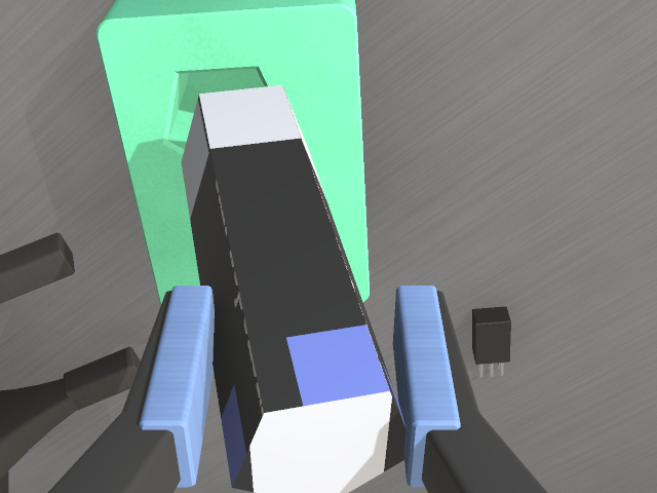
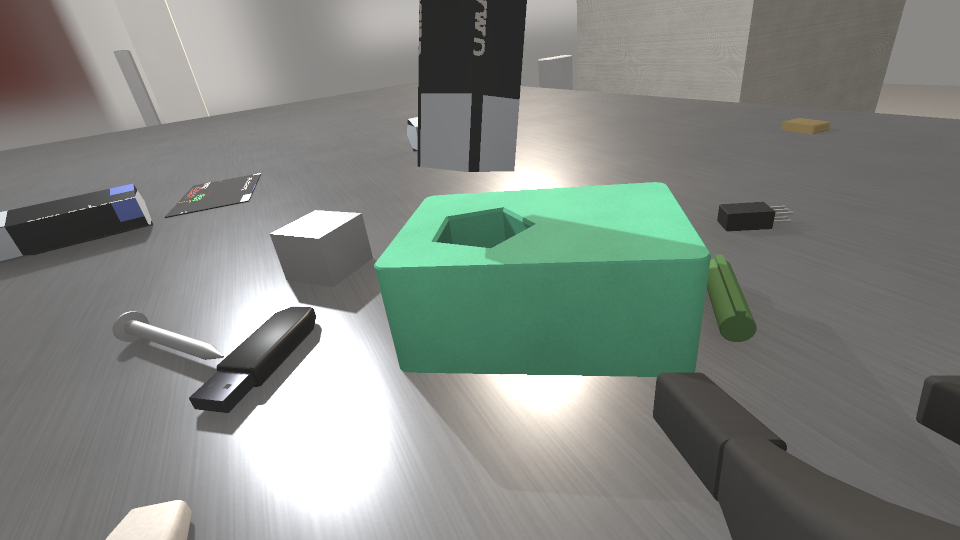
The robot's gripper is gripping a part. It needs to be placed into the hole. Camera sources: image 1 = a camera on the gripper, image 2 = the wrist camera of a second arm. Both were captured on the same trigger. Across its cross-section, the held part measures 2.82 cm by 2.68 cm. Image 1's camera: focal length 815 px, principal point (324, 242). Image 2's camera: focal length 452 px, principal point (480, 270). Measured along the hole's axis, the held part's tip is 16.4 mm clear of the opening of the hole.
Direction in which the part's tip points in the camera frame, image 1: [-0.22, -0.66, 0.72]
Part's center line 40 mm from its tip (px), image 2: (471, 18)
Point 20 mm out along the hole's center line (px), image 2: (473, 160)
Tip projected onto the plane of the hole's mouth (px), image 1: (249, 104)
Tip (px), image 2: (465, 167)
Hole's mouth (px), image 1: (224, 121)
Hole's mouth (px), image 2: (481, 226)
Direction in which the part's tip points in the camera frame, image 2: [-0.05, 0.95, 0.29]
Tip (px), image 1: (244, 137)
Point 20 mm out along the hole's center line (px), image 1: (214, 163)

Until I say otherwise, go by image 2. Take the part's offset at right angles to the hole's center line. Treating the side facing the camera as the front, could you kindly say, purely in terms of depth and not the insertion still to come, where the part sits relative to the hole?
Behind it

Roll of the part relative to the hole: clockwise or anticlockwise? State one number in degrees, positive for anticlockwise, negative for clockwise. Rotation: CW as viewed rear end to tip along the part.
-4
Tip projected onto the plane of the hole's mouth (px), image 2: (472, 218)

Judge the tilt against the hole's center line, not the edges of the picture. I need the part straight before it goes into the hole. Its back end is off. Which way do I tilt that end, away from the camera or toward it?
Toward the camera.

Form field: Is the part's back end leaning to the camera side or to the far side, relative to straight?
The back end leans 10° to the far side.
